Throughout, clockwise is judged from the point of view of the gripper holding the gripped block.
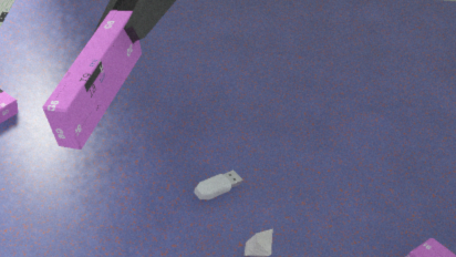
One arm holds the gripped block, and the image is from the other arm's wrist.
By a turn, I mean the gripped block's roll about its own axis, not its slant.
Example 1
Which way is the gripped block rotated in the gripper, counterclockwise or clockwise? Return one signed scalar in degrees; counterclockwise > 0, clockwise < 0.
+22
